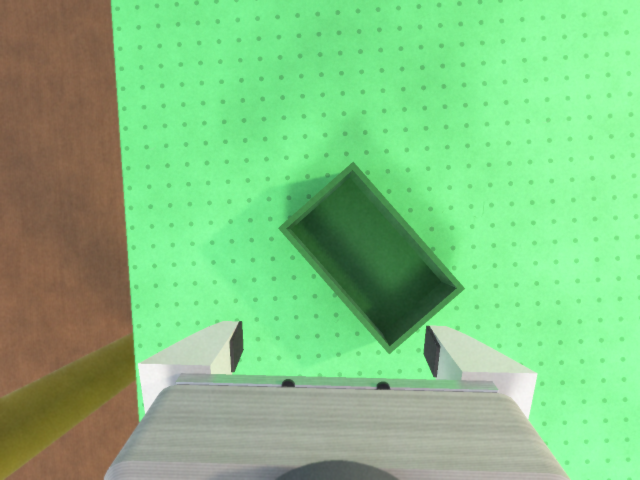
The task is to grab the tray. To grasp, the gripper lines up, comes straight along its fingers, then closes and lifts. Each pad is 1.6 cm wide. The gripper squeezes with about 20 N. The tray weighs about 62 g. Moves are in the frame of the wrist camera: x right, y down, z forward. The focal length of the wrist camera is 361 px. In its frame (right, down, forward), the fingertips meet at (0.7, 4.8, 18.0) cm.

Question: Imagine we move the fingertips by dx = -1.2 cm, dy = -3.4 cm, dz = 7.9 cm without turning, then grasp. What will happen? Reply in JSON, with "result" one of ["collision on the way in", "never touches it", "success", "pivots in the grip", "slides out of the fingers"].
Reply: {"result": "success"}
